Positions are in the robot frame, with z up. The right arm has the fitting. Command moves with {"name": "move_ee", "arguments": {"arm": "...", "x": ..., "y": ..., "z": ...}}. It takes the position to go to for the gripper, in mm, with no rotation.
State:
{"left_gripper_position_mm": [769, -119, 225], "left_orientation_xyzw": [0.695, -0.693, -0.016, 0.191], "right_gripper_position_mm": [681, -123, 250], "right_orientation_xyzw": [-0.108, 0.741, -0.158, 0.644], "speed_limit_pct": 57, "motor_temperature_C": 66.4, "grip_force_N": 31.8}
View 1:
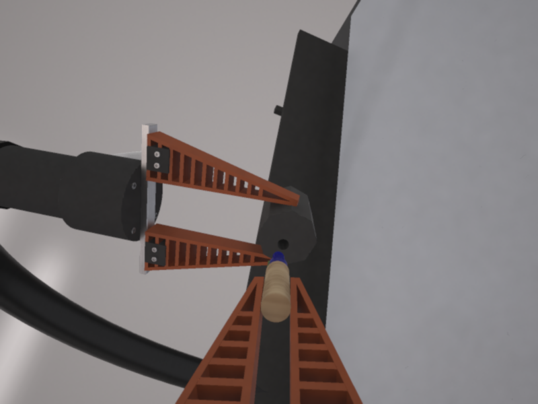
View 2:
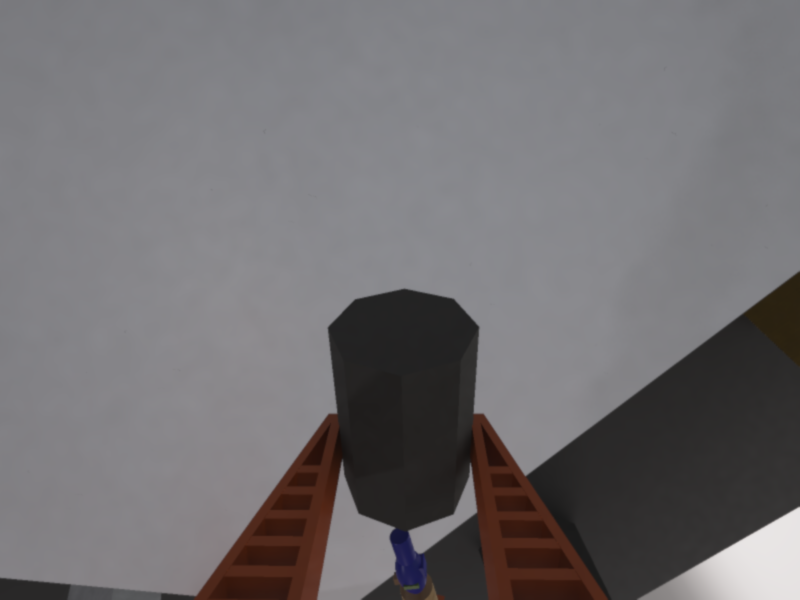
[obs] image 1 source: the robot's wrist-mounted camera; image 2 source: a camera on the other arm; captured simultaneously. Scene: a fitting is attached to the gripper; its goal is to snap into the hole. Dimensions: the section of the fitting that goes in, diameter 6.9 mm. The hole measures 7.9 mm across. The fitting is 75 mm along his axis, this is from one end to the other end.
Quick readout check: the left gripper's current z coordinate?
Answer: 225 mm
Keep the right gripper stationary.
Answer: {"name": "move_ee", "arguments": {"arm": "right", "x": 681, "y": -123, "z": 250}}
